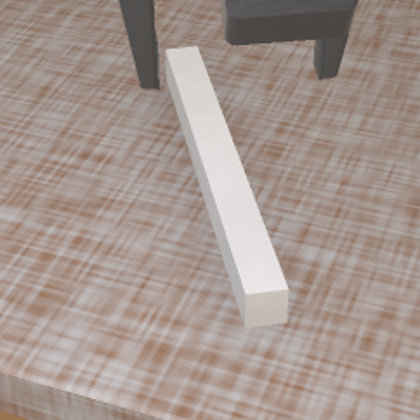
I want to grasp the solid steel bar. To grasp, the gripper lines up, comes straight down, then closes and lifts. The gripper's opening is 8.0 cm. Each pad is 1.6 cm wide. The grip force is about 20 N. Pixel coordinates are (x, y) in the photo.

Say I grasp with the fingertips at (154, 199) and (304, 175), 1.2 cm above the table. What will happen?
It's held firmly, and lifts cleanly.
